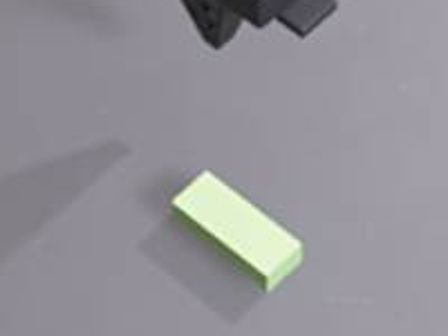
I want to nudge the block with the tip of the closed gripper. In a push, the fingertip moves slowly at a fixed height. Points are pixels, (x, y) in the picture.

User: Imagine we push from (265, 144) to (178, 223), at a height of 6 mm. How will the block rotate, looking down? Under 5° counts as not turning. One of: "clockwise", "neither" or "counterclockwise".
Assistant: counterclockwise
